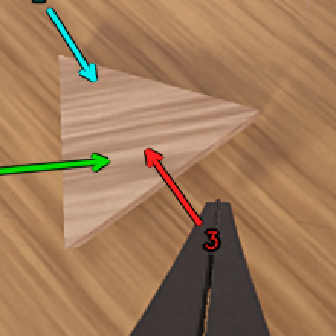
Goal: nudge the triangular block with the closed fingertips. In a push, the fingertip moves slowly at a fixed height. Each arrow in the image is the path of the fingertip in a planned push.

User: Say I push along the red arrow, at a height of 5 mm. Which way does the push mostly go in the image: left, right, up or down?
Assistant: up

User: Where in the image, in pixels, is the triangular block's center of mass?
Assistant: (133, 136)

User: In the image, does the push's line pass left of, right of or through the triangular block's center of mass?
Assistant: Through it

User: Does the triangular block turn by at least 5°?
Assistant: No.
